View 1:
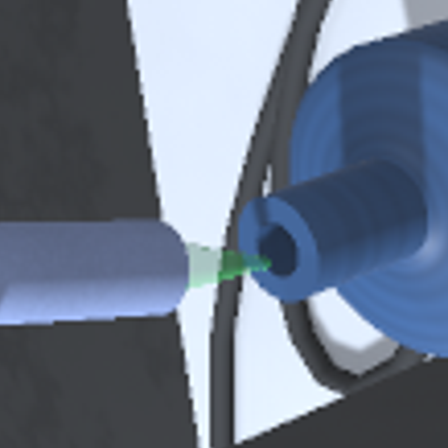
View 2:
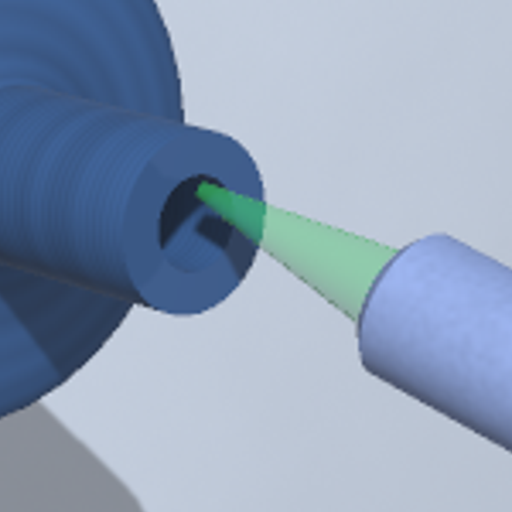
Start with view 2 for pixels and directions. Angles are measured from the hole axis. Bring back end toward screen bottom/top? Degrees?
Toward screen top, 12°
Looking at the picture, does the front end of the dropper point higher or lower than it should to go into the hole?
higher
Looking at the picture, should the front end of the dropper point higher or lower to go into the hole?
lower
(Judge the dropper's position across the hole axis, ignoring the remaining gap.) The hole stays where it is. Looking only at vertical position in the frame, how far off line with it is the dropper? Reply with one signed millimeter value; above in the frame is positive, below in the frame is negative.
+2.3 mm
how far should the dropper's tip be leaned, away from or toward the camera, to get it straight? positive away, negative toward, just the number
+10°
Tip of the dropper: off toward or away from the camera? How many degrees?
Toward, 10°
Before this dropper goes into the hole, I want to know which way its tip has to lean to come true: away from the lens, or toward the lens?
Away from the lens
